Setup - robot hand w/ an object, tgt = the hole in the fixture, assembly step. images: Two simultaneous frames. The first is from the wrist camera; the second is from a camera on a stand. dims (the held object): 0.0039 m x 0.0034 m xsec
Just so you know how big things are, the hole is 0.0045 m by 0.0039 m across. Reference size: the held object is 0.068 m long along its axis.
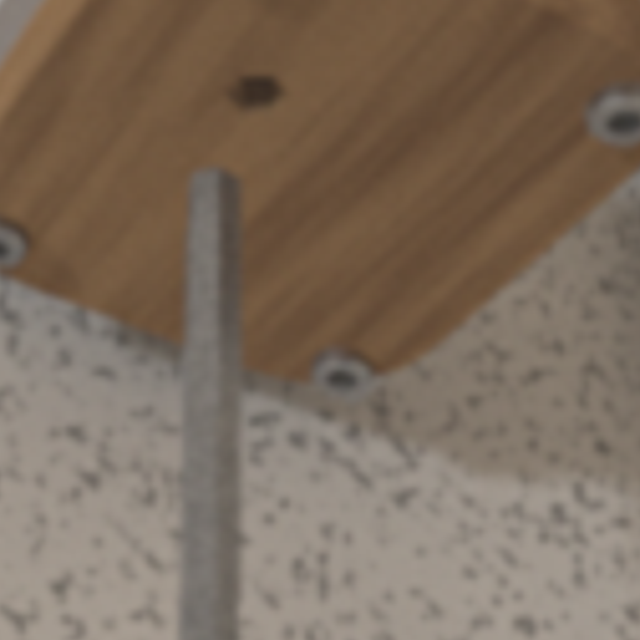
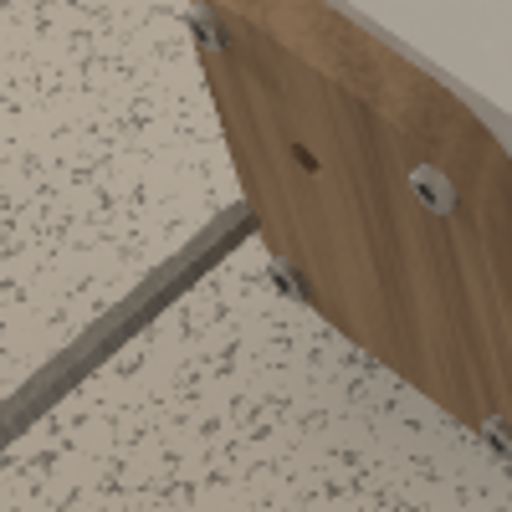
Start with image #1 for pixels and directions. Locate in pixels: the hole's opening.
(257, 95)
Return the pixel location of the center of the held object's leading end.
(214, 181)
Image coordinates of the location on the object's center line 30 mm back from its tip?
(209, 569)
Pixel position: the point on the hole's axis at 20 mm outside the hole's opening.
(240, 326)
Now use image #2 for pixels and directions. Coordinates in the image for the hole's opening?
(306, 159)
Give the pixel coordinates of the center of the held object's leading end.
(248, 212)
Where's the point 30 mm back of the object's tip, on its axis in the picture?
(8, 419)
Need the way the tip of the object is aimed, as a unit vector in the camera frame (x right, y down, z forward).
[0.59, -0.61, 0.53]
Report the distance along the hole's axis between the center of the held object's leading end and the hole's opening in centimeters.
0.7 cm
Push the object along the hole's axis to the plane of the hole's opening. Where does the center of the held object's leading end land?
(302, 170)
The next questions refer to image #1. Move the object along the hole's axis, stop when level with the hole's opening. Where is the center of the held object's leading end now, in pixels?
(220, 110)
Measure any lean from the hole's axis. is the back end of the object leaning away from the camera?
yes
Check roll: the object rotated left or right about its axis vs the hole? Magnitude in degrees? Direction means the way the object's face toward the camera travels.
Can't tell exactly from this view: probably between 42.0° left and 10.0° left. A closer look or another angle would help.
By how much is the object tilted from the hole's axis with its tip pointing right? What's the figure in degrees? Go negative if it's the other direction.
-3.3
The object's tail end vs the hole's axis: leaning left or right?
right
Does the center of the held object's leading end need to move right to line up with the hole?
yes
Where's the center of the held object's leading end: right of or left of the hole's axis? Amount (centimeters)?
left, 0.2 cm
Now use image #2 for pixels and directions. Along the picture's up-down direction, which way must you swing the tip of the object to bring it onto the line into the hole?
Downward
